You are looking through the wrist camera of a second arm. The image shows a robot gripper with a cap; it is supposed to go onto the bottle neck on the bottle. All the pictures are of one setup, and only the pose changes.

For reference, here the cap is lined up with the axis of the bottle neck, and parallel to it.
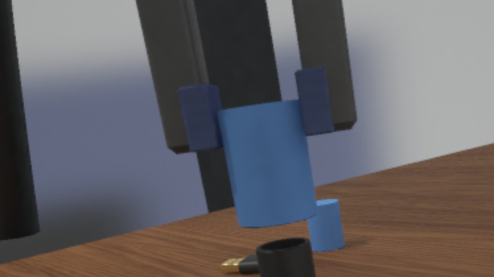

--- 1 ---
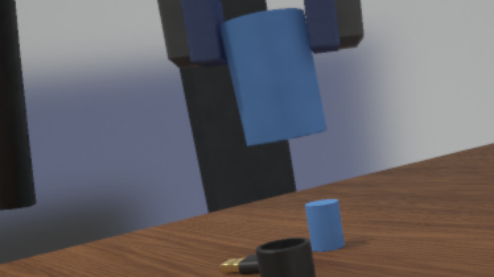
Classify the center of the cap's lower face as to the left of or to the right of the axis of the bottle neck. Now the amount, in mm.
5.3 mm right
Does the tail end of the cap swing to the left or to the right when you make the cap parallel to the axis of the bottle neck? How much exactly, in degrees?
3 deg right
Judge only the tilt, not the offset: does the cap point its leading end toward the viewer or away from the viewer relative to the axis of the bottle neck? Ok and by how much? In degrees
1 deg toward

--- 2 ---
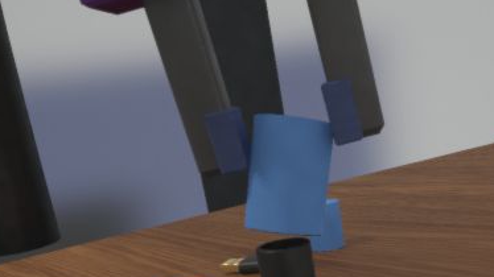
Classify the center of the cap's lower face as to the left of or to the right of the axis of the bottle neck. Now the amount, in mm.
0.8 mm right
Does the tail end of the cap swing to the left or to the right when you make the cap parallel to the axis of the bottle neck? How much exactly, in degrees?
15 deg left
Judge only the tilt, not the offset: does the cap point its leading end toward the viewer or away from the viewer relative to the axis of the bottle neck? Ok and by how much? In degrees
6 deg toward

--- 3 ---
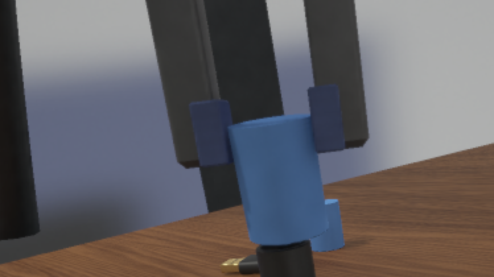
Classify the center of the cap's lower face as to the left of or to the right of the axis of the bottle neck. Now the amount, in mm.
2.0 mm right
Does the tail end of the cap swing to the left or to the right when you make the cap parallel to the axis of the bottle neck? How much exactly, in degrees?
1 deg right
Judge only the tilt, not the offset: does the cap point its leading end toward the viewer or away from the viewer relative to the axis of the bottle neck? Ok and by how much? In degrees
5 deg away

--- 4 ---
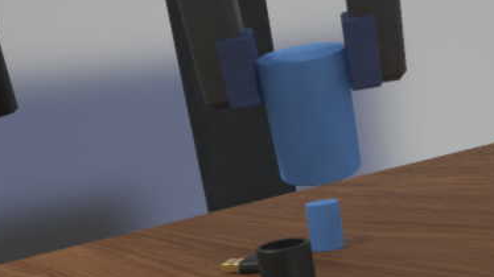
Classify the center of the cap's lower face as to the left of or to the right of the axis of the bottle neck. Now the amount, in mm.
12.0 mm right
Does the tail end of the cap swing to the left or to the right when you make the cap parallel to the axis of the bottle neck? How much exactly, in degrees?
2 deg right
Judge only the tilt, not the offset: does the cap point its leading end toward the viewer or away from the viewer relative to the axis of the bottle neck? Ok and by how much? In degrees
15 deg away

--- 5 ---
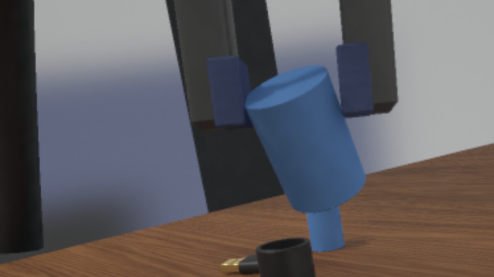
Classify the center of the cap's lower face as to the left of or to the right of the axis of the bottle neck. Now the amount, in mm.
12.9 mm right
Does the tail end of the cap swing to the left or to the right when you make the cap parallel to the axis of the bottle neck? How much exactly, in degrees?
14 deg right
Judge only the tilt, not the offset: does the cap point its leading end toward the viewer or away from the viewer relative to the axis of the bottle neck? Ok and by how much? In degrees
20 deg away
